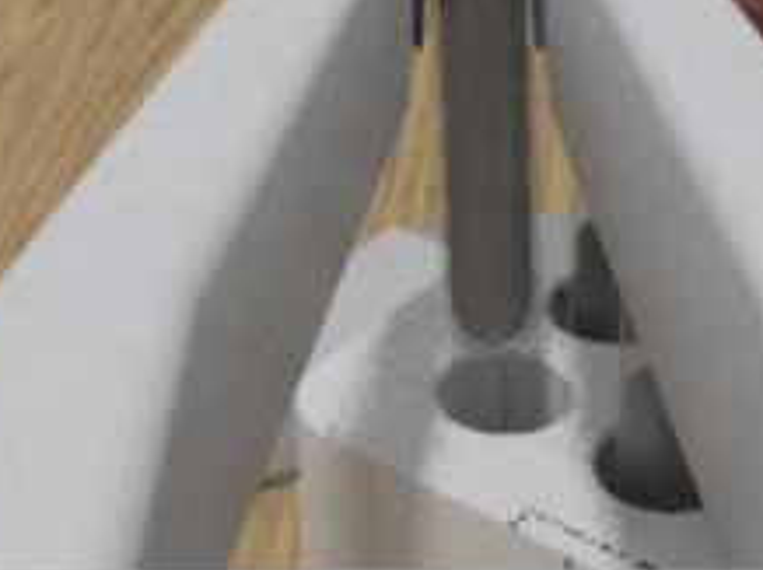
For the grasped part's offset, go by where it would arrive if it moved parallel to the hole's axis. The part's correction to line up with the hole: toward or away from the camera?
Away
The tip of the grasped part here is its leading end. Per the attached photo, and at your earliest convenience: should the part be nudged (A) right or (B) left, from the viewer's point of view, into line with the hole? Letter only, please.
A
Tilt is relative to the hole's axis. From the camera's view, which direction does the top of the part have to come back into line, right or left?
Right
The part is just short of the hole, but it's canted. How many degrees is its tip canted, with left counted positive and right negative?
-2°
